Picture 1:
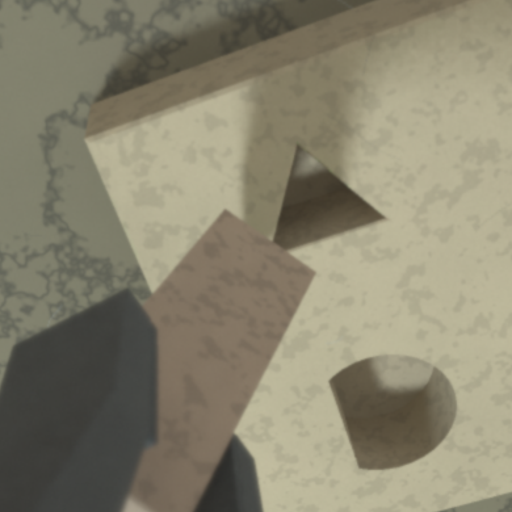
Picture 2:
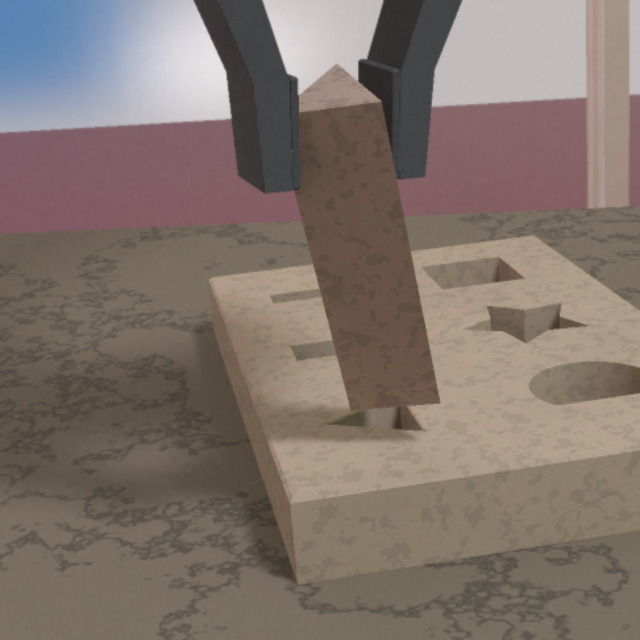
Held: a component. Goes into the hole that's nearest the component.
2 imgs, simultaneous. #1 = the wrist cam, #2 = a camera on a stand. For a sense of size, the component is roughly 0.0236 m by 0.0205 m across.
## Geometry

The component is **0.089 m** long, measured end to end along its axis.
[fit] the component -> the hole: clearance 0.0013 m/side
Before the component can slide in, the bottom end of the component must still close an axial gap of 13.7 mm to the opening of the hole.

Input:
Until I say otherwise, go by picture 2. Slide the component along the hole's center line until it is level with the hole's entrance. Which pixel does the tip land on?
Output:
(400, 437)

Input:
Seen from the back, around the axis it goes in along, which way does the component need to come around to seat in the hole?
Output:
Clockwise

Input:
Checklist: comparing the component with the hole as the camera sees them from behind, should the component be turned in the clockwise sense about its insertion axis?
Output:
Yes

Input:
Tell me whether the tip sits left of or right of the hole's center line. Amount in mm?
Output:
4.3 mm right

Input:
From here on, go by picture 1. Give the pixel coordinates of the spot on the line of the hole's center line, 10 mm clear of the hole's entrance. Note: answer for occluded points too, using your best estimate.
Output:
(324, 227)

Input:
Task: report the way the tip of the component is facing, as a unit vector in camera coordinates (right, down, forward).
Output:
[0.34, -0.41, 0.85]

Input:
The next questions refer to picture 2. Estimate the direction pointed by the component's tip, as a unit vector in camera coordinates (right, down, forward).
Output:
[0.22, 0.76, 0.62]

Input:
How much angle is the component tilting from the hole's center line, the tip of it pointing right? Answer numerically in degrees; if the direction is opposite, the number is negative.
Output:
7

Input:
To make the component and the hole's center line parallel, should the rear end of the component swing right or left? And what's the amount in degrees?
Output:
7° right

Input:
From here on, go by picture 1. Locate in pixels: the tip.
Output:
(254, 262)

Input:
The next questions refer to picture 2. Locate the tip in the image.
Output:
(397, 390)

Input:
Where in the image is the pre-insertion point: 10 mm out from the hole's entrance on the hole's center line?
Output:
(380, 382)

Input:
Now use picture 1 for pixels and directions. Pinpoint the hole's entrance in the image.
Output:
(317, 208)

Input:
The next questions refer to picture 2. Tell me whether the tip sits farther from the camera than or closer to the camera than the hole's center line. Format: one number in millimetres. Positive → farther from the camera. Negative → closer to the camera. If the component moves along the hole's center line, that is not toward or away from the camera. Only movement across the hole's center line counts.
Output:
-15.9

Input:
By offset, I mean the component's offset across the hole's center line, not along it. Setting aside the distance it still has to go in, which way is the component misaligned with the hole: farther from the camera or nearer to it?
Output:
Nearer

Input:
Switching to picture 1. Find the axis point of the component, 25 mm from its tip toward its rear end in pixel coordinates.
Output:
(221, 311)

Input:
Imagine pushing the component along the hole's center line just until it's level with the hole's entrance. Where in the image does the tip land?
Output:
(249, 234)

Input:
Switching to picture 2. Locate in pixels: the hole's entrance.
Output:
(383, 415)

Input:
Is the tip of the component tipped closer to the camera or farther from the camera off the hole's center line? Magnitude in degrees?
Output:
19° farther

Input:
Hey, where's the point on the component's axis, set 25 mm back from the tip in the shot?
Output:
(380, 316)
